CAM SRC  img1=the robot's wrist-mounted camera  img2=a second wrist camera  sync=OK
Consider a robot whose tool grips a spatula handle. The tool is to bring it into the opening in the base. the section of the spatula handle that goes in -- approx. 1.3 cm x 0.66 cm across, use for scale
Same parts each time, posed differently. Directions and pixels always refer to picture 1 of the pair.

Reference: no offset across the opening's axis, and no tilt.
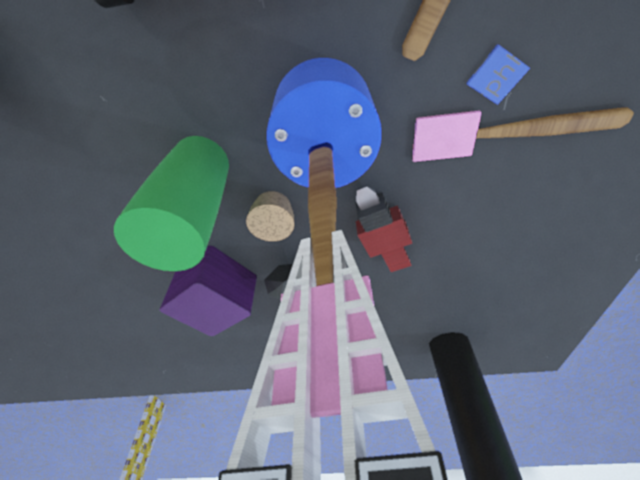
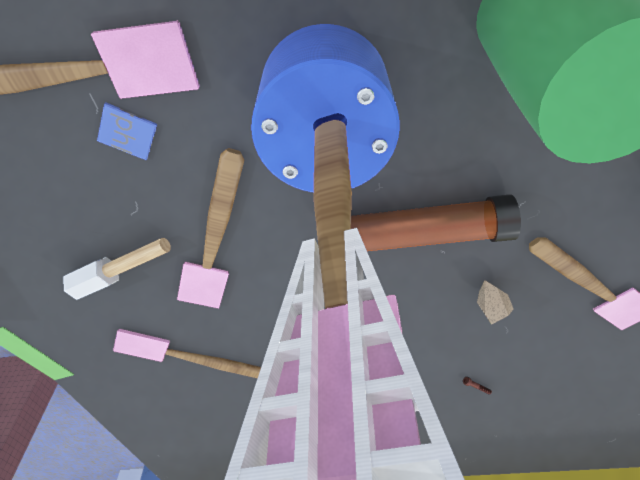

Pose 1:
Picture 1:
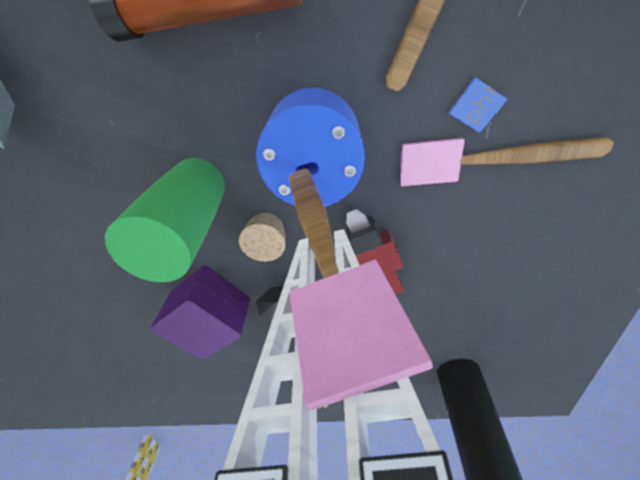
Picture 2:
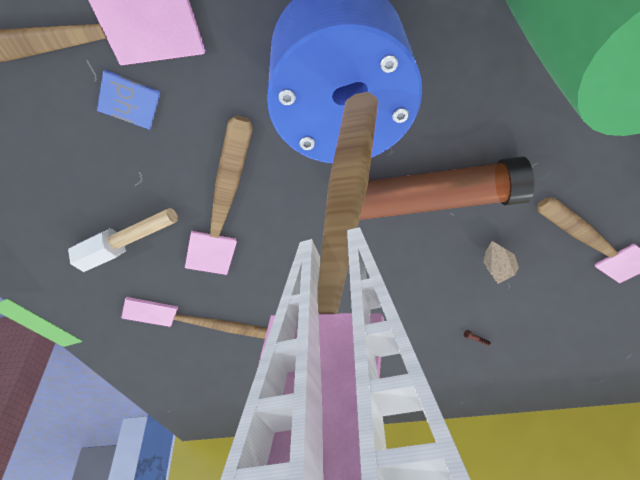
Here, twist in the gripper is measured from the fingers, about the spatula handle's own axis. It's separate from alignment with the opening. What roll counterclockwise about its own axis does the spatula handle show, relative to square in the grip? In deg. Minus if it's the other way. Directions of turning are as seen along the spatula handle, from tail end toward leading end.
0
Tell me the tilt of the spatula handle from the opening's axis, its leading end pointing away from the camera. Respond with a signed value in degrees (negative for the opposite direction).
6
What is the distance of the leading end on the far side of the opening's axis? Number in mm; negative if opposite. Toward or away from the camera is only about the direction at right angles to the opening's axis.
1.5
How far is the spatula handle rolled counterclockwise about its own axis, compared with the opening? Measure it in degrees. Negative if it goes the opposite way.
0
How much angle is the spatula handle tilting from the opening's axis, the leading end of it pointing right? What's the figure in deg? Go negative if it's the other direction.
-11

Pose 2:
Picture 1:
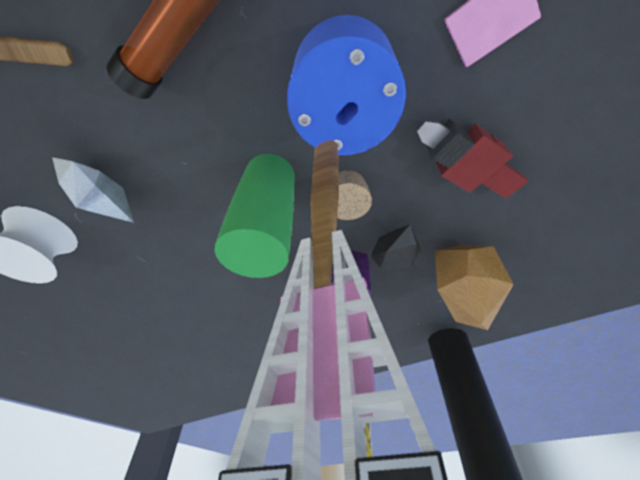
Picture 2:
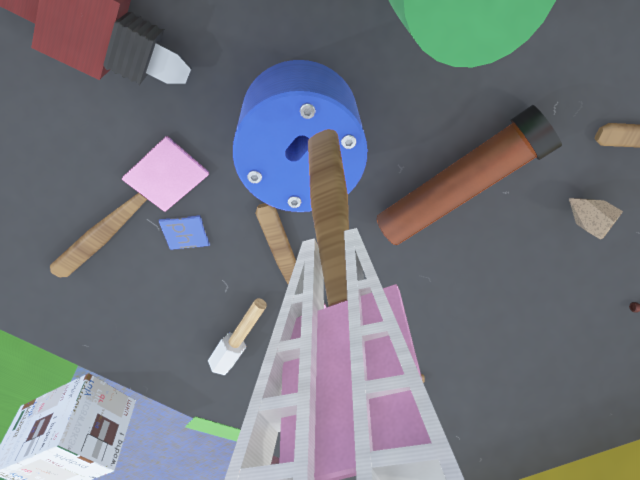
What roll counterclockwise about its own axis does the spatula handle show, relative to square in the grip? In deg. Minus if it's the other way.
6
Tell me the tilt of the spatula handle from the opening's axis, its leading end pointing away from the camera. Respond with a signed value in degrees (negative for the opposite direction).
0
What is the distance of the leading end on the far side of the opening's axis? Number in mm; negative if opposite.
11.1
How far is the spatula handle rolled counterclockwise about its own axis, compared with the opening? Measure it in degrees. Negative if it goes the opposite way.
-27
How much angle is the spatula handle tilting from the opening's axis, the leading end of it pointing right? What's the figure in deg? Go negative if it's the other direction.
0

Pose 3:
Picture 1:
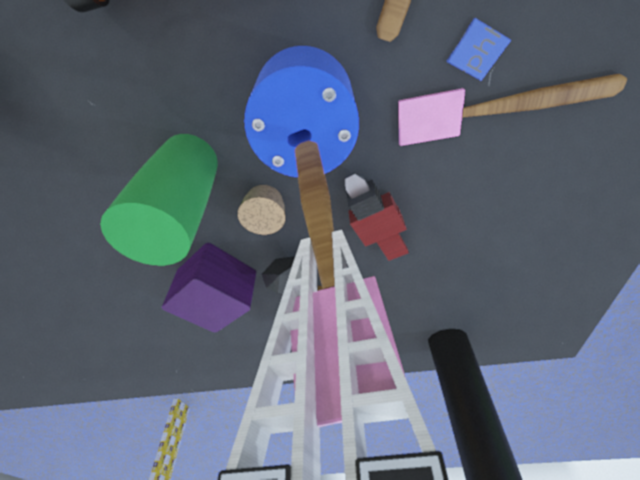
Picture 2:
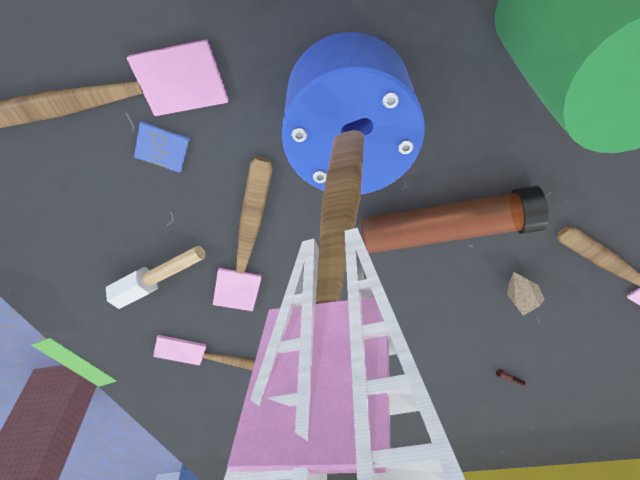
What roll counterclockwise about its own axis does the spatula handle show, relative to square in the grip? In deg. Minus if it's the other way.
-2
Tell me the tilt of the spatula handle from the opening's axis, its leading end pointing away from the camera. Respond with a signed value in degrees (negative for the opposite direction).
-3
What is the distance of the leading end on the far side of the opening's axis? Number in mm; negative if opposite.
0.4
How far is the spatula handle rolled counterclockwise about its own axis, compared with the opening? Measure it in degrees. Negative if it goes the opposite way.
-6
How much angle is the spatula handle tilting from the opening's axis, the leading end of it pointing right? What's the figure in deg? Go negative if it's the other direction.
-7

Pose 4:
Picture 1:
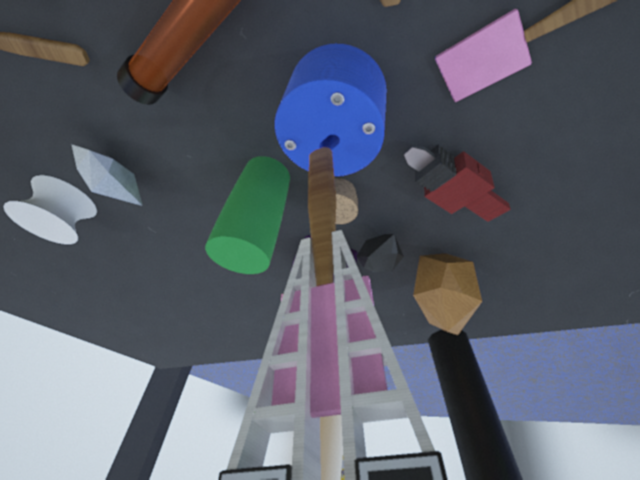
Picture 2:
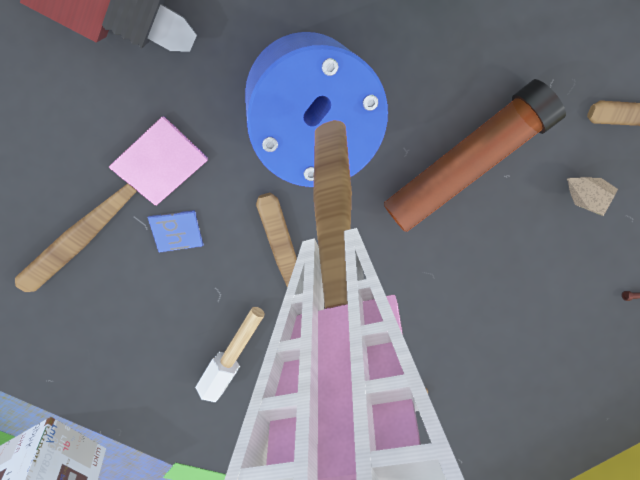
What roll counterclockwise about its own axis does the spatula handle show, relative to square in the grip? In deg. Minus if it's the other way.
0
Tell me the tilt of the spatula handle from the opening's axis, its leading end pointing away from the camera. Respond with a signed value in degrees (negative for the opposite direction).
12
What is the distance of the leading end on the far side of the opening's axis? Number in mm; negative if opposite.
-2.3
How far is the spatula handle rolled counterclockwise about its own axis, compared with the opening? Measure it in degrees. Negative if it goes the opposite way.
-30
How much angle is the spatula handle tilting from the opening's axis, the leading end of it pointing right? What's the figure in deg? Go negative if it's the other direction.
-7
